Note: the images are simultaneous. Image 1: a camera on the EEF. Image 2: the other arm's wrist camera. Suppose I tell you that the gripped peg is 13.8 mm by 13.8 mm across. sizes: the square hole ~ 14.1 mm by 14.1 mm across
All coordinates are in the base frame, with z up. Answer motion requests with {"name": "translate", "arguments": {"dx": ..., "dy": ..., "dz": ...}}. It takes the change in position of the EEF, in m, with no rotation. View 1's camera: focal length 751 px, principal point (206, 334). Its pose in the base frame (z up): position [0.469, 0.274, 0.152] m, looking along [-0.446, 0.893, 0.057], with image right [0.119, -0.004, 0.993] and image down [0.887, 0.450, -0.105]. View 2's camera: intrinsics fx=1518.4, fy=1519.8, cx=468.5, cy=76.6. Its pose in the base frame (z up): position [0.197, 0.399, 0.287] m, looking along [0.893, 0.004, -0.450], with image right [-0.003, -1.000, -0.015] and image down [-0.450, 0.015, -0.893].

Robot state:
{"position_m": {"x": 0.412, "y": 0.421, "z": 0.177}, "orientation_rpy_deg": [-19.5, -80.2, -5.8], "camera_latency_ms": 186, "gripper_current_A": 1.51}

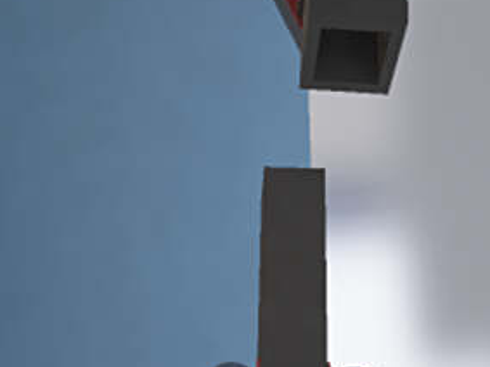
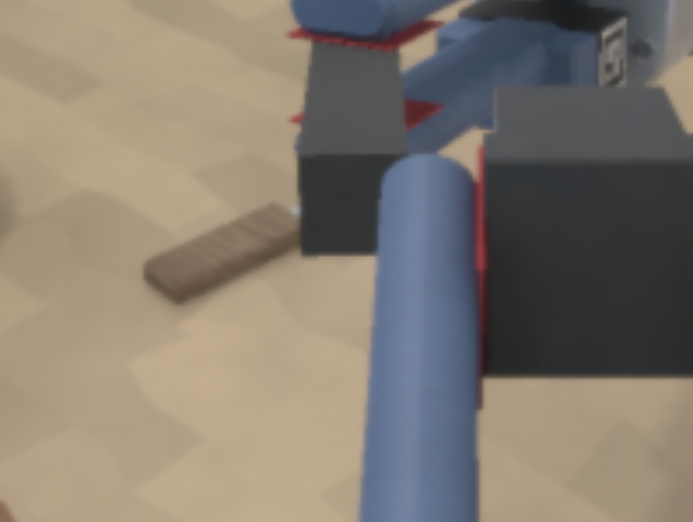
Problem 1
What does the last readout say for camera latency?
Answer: 186 ms
